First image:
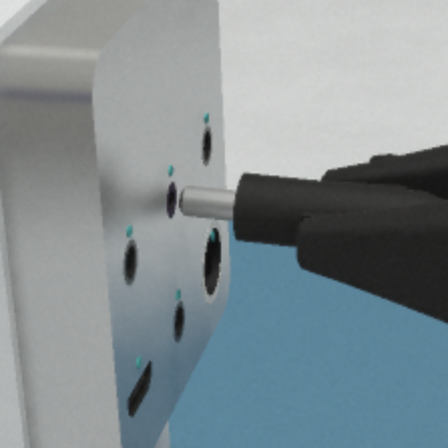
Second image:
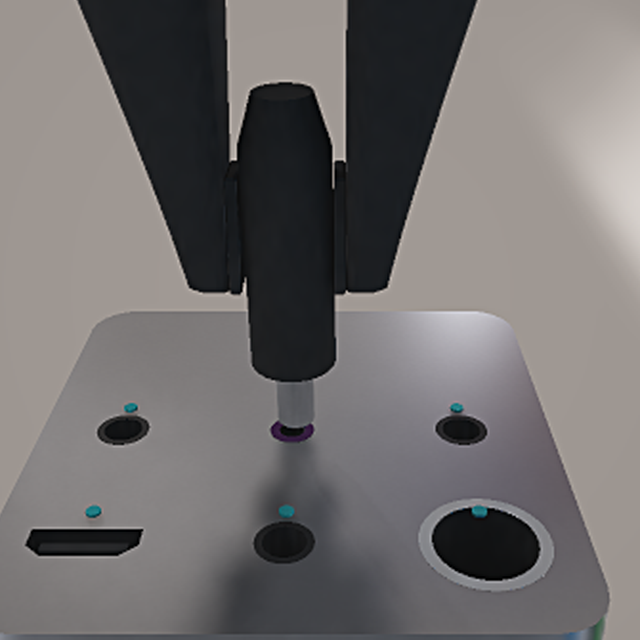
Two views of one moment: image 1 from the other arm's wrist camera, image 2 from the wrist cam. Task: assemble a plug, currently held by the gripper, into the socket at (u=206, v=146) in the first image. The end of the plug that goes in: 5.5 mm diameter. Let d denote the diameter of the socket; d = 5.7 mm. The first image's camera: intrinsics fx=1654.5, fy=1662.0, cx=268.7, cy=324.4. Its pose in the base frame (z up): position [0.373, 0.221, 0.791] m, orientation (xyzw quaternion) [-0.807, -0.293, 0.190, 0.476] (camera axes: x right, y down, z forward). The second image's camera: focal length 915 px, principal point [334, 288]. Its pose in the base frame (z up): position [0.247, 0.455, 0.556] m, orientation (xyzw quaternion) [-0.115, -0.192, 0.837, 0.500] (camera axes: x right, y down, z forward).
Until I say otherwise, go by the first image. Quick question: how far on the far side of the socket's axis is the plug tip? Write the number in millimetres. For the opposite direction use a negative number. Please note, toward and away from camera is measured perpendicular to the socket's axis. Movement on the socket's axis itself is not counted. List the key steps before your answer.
The first image: tip at [181, 200], socket at [206, 146]
The second image: tip at [296, 421], socket at [461, 429]
Let g be the gap along the axis, d the offset away from the first image's camera, and s the offset downward in the first image
s ≈ 10.2 mm
In the first image it looks -3.9 mm out along the axis: 0.97 g + 0.25 d = -3.9
In the second image it looks -24.3 mm across the axis (right is positive): 0.97 d - 0.25 s = -24.3
Solving: g = 1.8 mm, d = -22.4 mm
Final answer: -22.4
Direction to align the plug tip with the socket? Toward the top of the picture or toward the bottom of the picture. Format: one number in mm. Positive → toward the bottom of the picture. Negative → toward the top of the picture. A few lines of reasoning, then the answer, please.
Tip at [181, 200], socket at [206, 146]
Gap along the axis ≈ 1.7 mm
Pushed straight in, it lands at [172, 199]
Its miss has a component of 55.5 px toward the bottom of the picture
Scale that way ≈ 5.43 px/mm
Offset = 55.5 / 5.43 = 10.2 mm
Final answer: -10.2
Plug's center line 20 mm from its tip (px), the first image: [290, 212]
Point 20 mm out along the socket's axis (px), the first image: [309, 152]
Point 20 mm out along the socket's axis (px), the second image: [469, 311]
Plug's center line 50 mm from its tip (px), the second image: [281, 91]
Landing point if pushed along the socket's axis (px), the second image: [296, 430]
